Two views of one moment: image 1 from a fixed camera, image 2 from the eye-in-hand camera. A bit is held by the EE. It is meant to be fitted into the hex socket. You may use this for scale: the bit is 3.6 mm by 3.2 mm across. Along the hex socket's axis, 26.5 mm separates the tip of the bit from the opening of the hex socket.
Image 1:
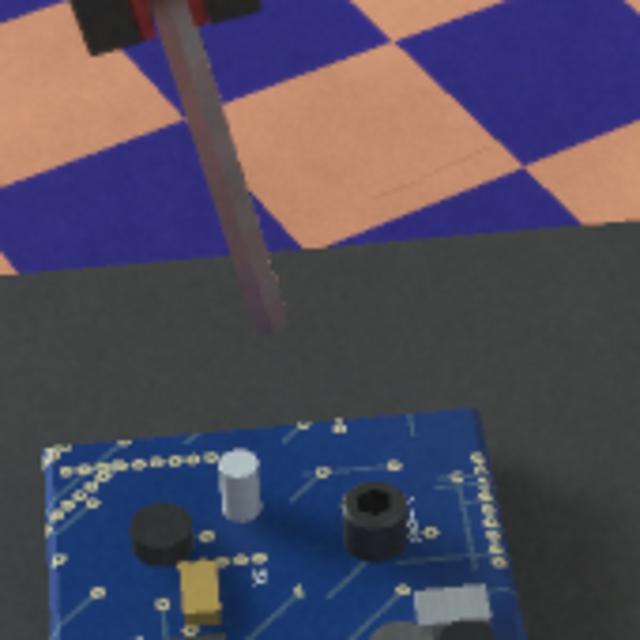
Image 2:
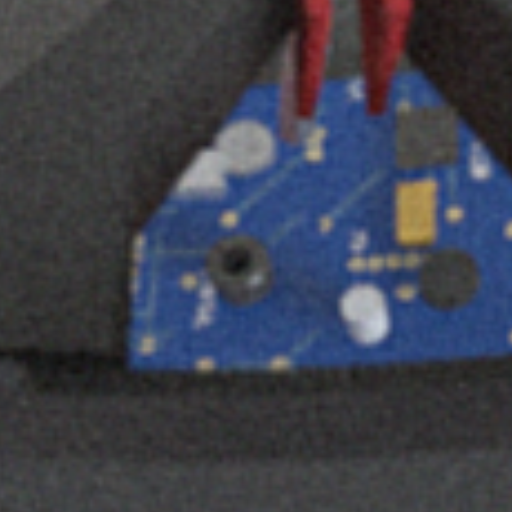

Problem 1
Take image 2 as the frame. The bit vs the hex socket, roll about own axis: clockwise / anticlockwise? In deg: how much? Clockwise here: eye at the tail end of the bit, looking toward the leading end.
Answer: Unclear from this view: probably between 22 degrees clockwise and 11 degrees anticlockwise. A closer look or another angle would help.

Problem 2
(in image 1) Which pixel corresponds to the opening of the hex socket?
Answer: [374, 502]

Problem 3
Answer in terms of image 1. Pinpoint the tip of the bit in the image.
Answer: [272, 324]

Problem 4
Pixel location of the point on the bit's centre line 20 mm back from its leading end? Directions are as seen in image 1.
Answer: [219, 159]

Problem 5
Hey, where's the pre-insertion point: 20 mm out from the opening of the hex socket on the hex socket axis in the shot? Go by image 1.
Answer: [369, 354]

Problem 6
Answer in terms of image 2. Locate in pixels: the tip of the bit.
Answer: [295, 130]

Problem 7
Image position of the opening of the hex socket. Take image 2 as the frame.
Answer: [235, 260]

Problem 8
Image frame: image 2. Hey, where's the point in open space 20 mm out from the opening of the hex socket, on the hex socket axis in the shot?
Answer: [204, 182]

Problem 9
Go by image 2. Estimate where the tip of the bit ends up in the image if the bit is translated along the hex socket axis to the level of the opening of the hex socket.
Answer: [325, 241]

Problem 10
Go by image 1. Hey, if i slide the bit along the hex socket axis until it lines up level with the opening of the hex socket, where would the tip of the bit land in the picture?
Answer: [285, 523]

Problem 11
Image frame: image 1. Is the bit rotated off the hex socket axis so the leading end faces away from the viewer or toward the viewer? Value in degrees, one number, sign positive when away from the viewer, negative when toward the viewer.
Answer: 1
